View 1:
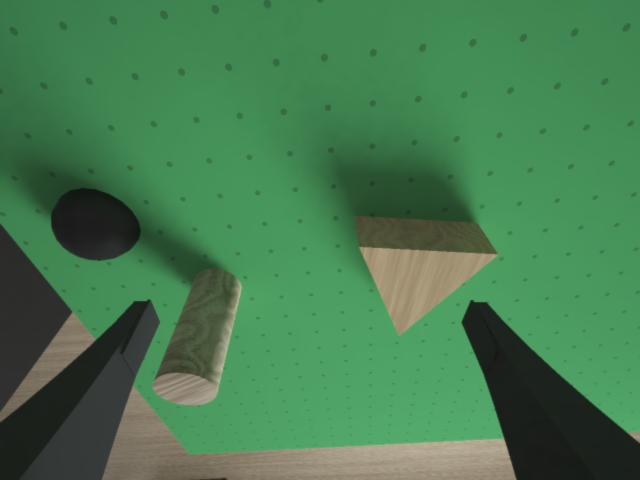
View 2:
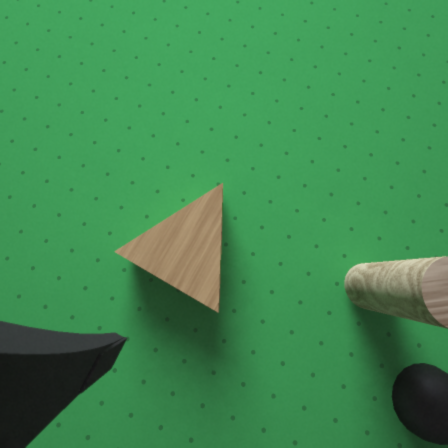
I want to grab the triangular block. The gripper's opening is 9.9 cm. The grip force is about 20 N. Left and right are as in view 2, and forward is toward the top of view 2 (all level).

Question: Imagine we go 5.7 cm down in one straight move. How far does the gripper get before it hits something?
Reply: All the way
